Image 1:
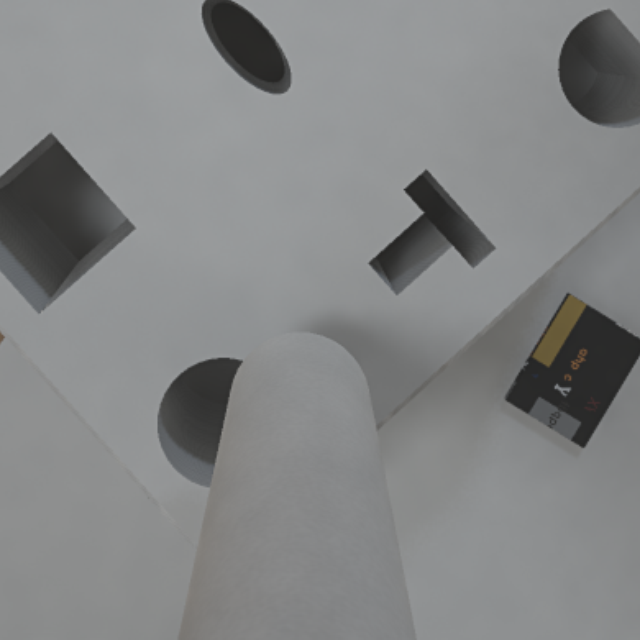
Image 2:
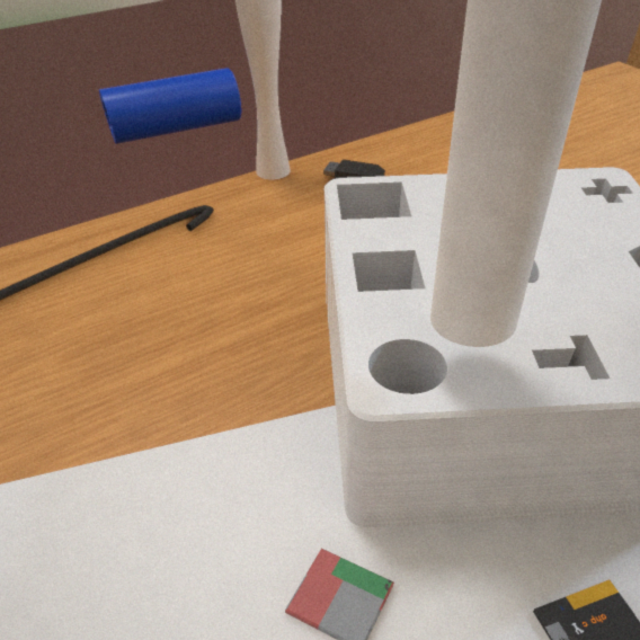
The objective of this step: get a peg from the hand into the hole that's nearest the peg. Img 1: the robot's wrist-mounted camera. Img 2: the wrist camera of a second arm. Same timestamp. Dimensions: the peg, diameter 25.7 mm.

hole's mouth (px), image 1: [222, 423]
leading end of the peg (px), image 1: [299, 402]
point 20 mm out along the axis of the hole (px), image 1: [219, 461]
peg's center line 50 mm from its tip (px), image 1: [298, 516]
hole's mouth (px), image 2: [407, 365]
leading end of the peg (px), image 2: [473, 319]
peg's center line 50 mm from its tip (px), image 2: [505, 148]
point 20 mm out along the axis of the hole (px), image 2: [413, 317]
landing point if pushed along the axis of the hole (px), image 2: [462, 366]
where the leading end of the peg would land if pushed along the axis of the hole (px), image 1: [295, 370]
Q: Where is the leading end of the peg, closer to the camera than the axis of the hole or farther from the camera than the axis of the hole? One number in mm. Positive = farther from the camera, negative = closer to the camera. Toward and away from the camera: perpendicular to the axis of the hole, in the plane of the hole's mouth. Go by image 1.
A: -10
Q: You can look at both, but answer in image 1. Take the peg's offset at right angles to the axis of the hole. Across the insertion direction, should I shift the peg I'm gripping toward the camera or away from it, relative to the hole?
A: I should shift it away from the camera.
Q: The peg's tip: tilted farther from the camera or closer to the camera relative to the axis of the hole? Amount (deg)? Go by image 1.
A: farther, 1°
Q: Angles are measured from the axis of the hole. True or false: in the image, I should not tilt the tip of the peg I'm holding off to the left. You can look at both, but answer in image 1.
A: False
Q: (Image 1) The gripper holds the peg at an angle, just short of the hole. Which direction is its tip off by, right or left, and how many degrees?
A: Right, 3 degrees
